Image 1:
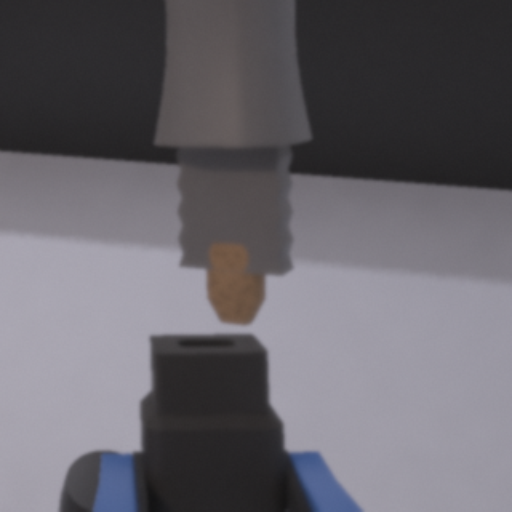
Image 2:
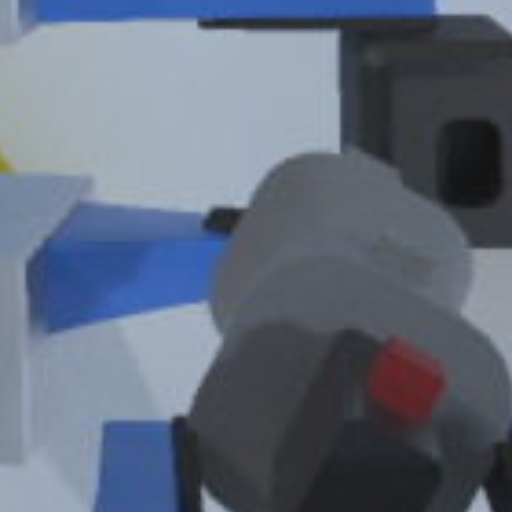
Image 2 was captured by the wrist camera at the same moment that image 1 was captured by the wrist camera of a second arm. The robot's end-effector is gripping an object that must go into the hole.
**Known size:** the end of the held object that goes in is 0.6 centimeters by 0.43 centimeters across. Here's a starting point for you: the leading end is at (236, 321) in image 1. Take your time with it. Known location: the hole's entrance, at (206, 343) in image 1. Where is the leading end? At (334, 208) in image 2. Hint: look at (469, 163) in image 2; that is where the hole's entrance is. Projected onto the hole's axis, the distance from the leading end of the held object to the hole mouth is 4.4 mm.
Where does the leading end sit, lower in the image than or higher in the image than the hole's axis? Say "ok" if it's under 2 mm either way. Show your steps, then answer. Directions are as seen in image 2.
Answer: Leading end at (334, 208), hole at (469, 163)
Gap along the axis ≈ 4.4 mm
Pushed straight in, it lands at (328, 194)
Its miss has a component of 33.3 px down in the image
Scale that way ≈ 12.98 px/mm
Offset = 33.3 / 12.98 = 2.6 mm
Answer: lower

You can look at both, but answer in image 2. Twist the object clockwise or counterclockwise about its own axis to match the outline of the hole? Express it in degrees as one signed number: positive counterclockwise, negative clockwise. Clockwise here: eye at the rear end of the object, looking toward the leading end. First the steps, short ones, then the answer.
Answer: Across its leading end, its midline runs from (320, 201) to (349, 216)
Matched to the hole, that would run from (318, 208) to (351, 209)
So it's rolled about 29° clockwise
Answer: 29

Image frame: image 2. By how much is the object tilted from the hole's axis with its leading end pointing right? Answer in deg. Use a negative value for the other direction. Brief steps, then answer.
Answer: Leading end at (334, 208)
50 mm back along its center line: (350, 450)
If it were straight, that would be at (450, 452)
The difference has a component of 99.7 px left
At about 20.27 px/mm, that's 99.7 / 20.27 = 4.9 mm
Its rear end leans asin(4.9 / 50) = 6° that way, so its leading end points right
Answer: 6
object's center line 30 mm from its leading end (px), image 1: (231, 47)
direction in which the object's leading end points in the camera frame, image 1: [0.03, 1.00, 0.05]
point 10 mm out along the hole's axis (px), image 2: (495, 193)
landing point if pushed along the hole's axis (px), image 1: (238, 362)
